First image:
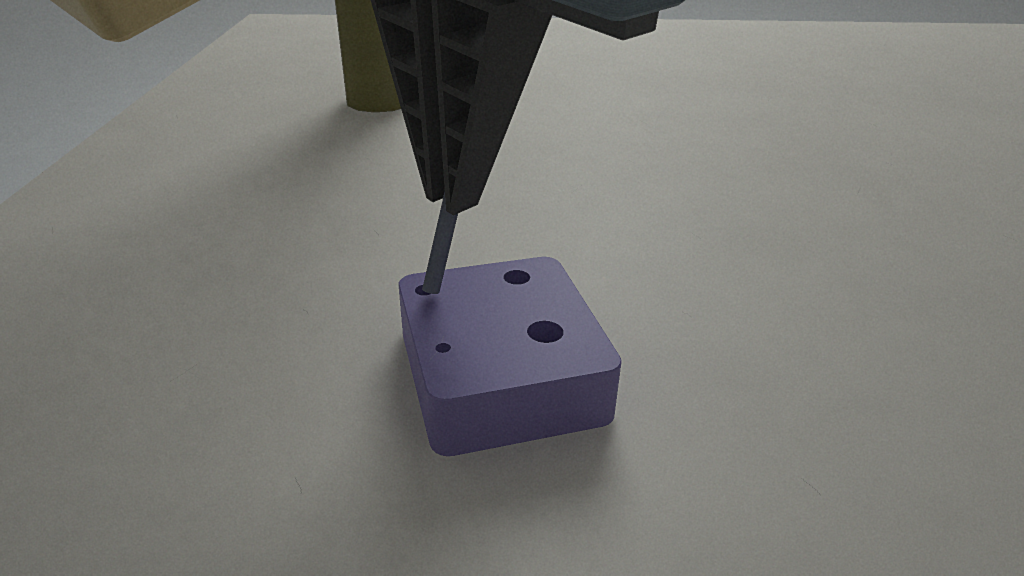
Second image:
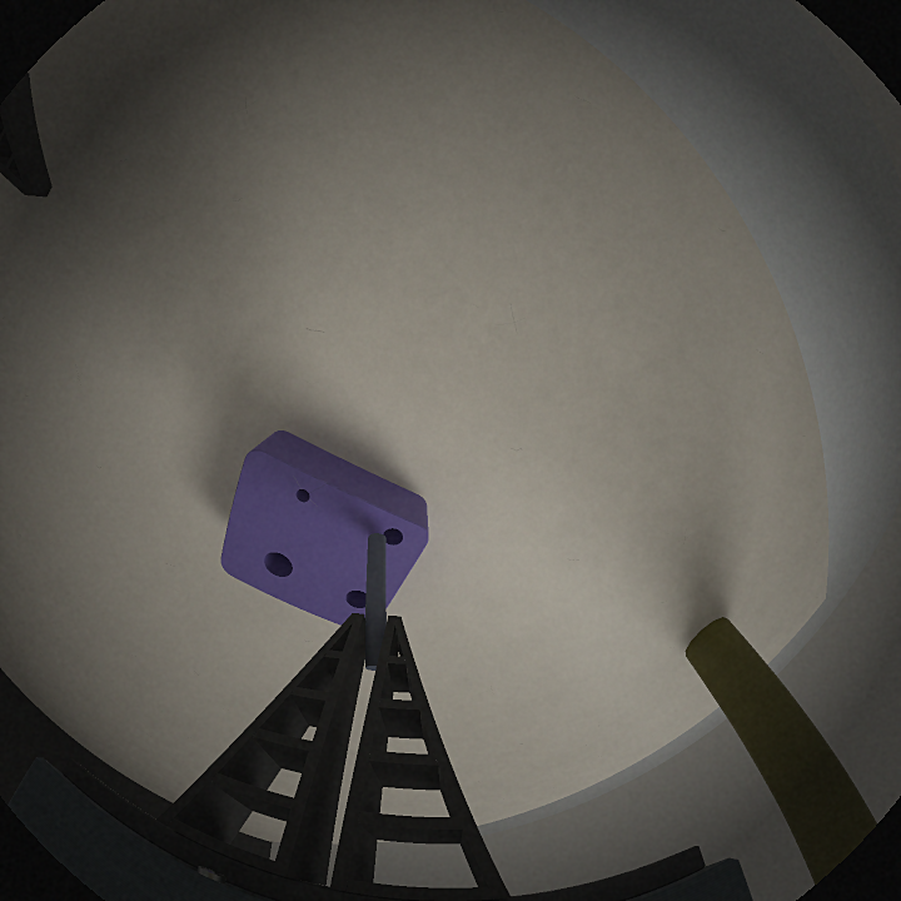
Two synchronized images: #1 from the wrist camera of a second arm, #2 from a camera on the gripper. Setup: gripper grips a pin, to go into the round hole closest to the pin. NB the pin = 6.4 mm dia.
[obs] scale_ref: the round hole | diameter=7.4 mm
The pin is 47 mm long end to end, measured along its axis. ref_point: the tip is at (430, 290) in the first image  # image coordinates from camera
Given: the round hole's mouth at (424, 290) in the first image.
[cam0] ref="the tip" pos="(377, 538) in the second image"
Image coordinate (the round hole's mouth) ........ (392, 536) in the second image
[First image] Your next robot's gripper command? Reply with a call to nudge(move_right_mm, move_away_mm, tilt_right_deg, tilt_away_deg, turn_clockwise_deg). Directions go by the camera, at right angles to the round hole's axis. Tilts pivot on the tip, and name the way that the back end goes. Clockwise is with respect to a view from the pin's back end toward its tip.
nudge(-2.2, 5.1, -16, -14, 0)

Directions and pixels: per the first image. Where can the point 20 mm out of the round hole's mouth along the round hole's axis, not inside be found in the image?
(421, 243)

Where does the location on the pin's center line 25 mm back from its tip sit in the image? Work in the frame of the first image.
(446, 225)

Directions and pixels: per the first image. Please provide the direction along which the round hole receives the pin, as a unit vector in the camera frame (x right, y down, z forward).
[-0.01, 0.83, 0.55]

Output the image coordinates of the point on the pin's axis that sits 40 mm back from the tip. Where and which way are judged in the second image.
(376, 646)

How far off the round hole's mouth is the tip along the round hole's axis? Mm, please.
2.9 mm

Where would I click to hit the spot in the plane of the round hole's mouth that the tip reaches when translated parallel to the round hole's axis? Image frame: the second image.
(377, 534)

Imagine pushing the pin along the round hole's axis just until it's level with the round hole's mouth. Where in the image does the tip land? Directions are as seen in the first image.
(431, 297)
